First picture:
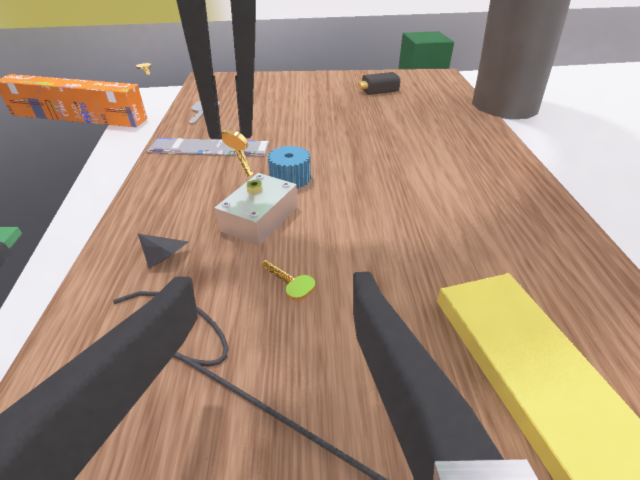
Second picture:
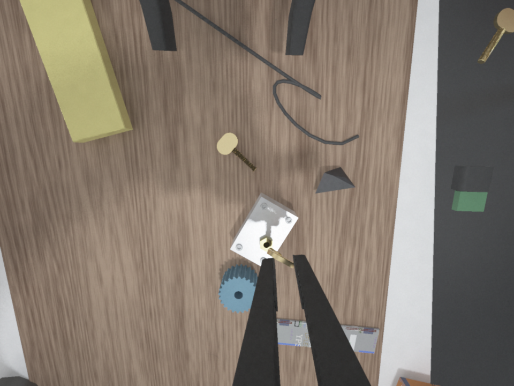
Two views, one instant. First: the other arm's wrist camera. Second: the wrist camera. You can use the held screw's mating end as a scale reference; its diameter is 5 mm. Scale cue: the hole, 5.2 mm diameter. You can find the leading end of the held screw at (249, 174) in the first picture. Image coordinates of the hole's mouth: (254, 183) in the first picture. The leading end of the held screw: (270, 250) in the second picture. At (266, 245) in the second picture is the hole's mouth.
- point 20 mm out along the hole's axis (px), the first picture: (250, 158)
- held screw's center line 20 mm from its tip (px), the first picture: (239, 153)
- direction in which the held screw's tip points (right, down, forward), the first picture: [0.15, 0.55, 0.82]
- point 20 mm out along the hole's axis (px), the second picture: (267, 256)
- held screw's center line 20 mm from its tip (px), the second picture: (276, 255)
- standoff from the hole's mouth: 6.7 mm
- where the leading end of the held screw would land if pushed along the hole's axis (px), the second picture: (270, 247)
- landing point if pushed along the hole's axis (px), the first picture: (250, 182)
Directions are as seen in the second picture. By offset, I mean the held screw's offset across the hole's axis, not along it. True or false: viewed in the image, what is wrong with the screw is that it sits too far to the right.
True
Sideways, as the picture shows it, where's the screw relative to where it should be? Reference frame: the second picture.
Too far right
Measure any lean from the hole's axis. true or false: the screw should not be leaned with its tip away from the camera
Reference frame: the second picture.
true
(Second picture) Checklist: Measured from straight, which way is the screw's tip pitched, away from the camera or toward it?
The tip is pitched 14° away from the camera.
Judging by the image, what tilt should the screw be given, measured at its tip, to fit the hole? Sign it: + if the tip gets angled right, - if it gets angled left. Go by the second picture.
11°
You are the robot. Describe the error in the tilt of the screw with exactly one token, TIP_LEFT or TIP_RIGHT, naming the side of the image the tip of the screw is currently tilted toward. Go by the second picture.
TIP_LEFT
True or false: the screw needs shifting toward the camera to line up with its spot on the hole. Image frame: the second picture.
True
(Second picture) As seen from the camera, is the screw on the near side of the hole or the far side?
far
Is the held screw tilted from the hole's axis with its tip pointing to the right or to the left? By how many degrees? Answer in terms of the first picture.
12 deg right
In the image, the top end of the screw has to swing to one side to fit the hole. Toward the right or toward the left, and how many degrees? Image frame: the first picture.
Toward the right, 12°
